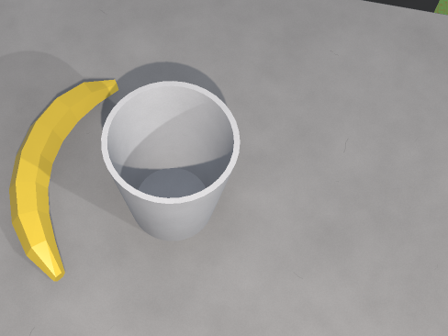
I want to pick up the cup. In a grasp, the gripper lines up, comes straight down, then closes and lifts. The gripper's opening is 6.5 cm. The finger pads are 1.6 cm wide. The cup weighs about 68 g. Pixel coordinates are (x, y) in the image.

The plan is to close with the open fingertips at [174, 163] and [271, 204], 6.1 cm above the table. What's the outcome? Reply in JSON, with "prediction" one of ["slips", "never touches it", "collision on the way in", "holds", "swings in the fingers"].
{"prediction": "holds"}
